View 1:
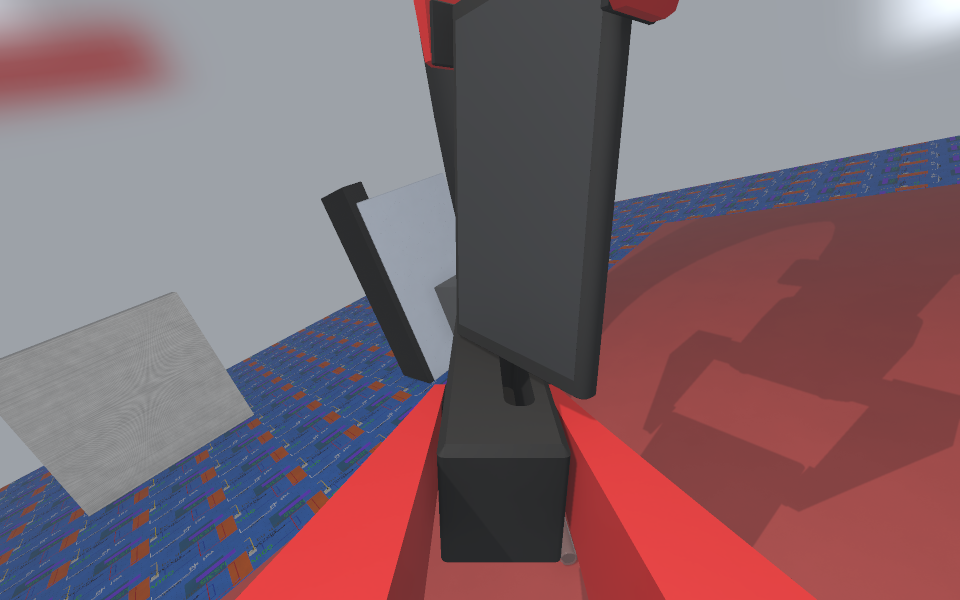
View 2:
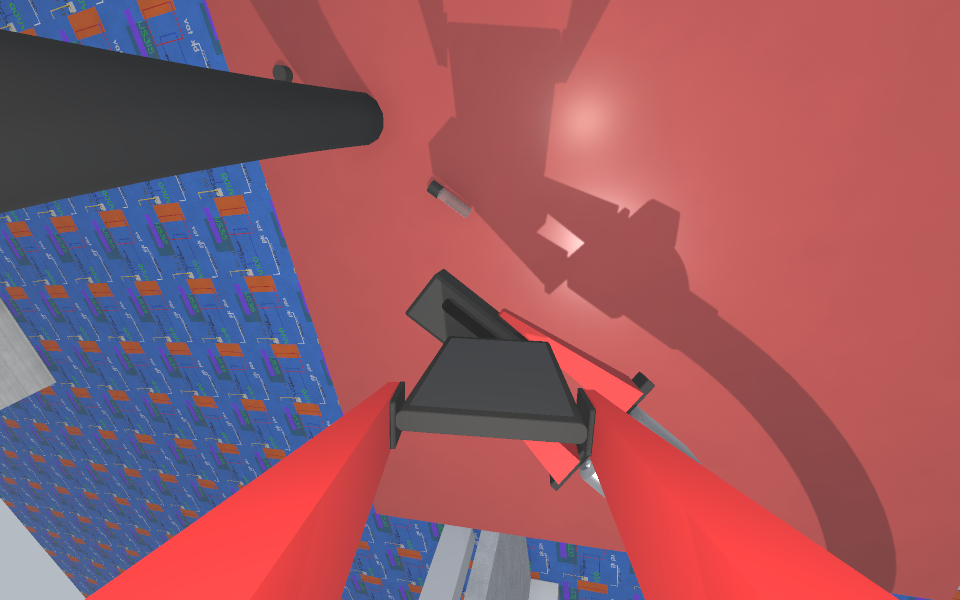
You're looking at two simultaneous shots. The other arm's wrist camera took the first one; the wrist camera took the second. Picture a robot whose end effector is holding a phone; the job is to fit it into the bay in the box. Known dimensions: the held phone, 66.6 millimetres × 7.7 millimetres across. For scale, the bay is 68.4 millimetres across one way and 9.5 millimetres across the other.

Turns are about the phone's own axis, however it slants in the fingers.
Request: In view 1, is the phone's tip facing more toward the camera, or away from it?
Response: away

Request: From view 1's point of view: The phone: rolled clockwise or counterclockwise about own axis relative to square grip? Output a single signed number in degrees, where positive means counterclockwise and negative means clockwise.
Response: 0
